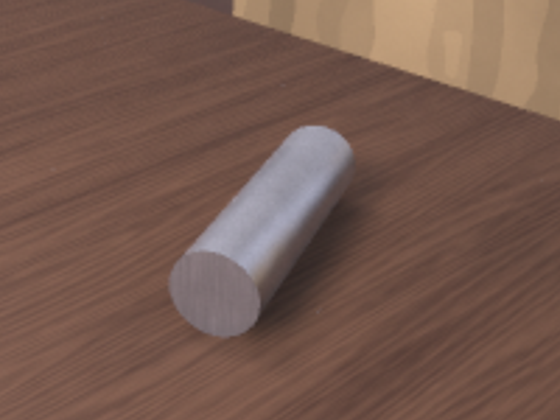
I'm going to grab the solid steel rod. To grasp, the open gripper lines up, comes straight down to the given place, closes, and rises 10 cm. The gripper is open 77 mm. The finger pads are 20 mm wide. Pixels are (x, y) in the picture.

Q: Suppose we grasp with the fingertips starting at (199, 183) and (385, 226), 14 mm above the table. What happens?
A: It's held firmly, and lifts cleanly.
